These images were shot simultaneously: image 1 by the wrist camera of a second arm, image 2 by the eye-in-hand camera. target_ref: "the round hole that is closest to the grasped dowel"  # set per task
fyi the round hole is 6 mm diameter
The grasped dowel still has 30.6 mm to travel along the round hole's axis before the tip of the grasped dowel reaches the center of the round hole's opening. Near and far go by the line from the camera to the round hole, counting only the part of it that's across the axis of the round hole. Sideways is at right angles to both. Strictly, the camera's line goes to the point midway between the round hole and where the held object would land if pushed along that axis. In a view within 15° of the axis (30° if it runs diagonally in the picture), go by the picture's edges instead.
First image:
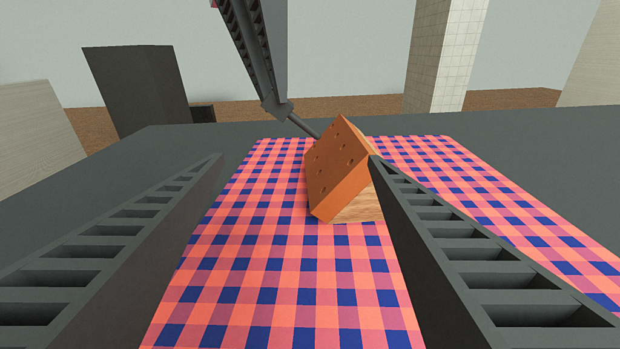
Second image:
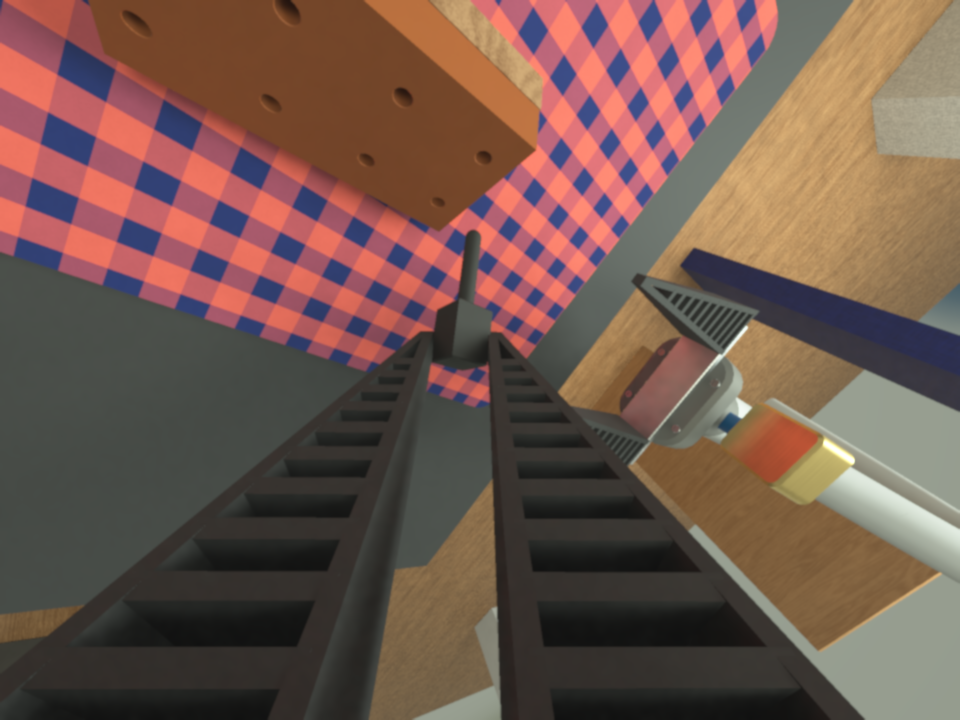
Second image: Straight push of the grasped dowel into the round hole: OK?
Yes. It's lined up and straight, so guide it straight in.
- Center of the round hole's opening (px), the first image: (350, 162)
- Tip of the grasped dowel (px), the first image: (320, 138)
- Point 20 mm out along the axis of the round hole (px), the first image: (331, 146)
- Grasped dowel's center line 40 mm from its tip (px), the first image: (275, 102)
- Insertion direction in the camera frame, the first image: [0.77, 0.54, 0.34]
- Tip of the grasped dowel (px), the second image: (474, 231)
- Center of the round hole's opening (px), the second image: (483, 158)
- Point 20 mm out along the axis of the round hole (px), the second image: (477, 204)
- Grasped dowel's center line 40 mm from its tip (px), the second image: (460, 343)
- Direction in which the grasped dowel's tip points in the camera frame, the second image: [0.10, -0.96, 0.25]
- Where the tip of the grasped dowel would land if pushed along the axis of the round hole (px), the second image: (483, 158)
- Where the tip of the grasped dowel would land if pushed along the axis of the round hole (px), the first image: (350, 162)

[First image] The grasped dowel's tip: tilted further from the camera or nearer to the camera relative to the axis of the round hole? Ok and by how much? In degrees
0°
